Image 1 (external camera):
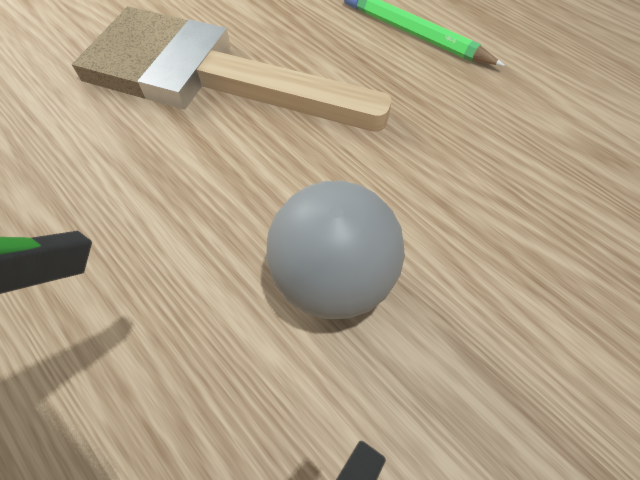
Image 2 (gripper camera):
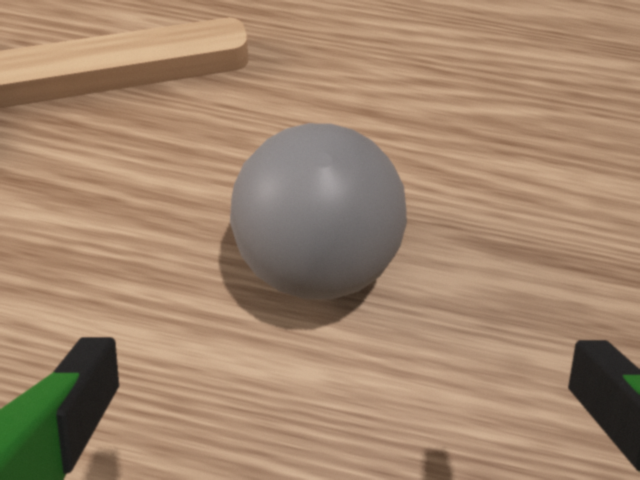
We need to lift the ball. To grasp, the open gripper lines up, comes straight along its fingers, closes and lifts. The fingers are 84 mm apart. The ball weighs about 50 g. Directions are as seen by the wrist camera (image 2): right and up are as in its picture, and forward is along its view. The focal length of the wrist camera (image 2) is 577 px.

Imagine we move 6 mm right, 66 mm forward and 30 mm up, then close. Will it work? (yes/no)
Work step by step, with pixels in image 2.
Open fingertips: [215, 212] and [495, 217]
Their height above the table: 33 mm
Way in: clear.
The fingers overlap it by 19 mm from their tips.
Width at the pads: 51 mm
Once gripped, the pads press on it about 20° from head-on.
Weight: about 50 g
Center of mass: [318, 212]
The pads can hold that.
Answer: yes

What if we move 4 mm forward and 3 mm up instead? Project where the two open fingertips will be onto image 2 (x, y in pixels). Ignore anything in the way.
[126, 342] and [563, 345]

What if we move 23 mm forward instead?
[154, 340] and [526, 342]
